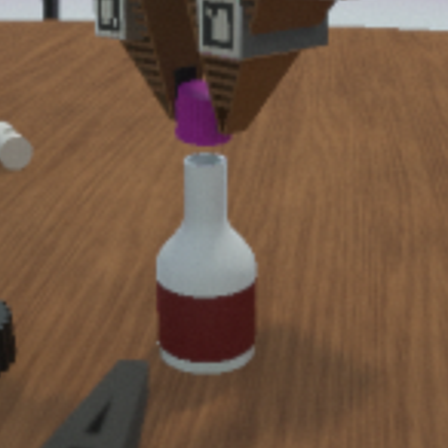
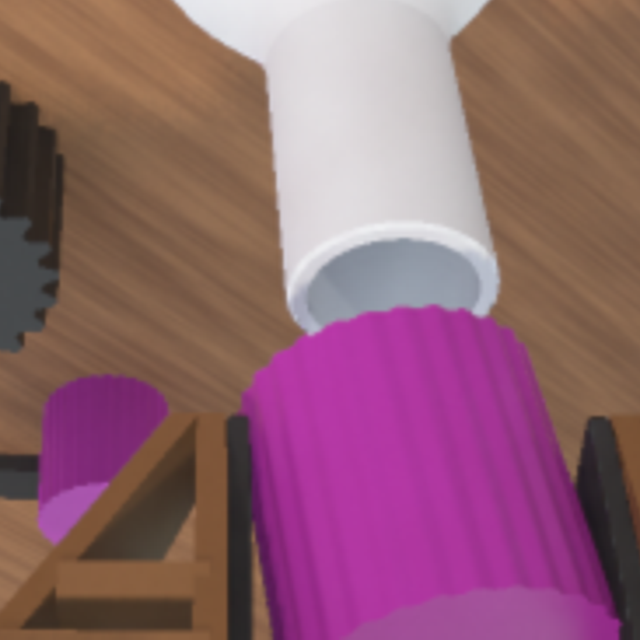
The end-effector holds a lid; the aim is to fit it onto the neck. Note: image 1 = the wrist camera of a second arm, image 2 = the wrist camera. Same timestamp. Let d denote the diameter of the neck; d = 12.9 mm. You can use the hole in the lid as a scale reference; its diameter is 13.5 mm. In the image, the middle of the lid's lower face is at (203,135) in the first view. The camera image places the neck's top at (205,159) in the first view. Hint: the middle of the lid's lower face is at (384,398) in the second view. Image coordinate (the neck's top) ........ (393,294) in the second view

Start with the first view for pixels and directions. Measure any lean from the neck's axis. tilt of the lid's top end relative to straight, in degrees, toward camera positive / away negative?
+5°
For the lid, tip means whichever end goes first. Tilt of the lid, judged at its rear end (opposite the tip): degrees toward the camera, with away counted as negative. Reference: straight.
5°
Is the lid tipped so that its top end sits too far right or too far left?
right
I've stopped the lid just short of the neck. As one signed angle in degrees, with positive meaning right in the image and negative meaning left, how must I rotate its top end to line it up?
-4°
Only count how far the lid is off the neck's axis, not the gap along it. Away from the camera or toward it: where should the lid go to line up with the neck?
Toward it
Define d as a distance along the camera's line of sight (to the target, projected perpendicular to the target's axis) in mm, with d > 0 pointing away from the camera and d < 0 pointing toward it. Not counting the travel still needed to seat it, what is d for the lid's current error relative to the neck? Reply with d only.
1.6
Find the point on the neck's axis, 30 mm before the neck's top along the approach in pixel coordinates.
(204,61)
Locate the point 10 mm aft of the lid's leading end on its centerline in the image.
(205,104)
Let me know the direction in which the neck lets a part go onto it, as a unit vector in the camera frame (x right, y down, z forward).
[-0.01, 0.95, 0.32]
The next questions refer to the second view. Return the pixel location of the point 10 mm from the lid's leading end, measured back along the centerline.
(431,583)
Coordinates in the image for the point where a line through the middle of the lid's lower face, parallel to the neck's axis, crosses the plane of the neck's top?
(369,287)
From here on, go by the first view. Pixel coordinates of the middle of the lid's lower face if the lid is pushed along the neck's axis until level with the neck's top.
(203,157)
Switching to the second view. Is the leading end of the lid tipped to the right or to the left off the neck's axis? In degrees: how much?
6 deg left
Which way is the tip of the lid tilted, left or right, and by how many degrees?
Left, 6 degrees
